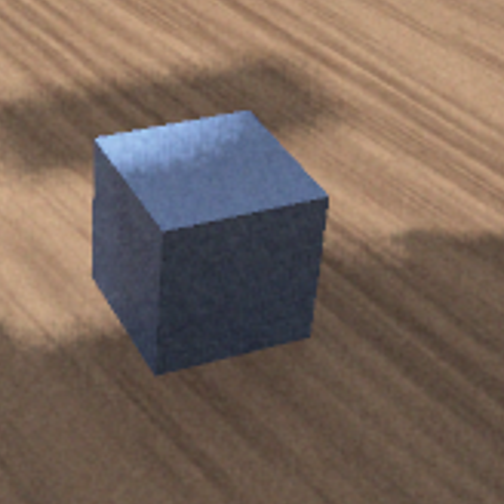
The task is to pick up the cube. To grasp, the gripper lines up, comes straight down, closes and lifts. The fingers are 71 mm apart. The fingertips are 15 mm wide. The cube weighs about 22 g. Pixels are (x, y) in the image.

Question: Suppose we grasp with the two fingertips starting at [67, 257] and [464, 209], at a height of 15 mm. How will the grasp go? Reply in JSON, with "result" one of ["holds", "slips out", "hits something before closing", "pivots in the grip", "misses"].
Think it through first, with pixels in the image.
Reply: Way in: clear.
The fingers overlap it by 14 mm from their tips.
Width at the pads: 29 mm
Once gripped, the pads press on it head-on.
Weight: about 22 g
Center of mass: [203, 239], 2 mm horizontally from the middle of where it's gripped
The pads can hold that.
Answer: {"result": "holds"}
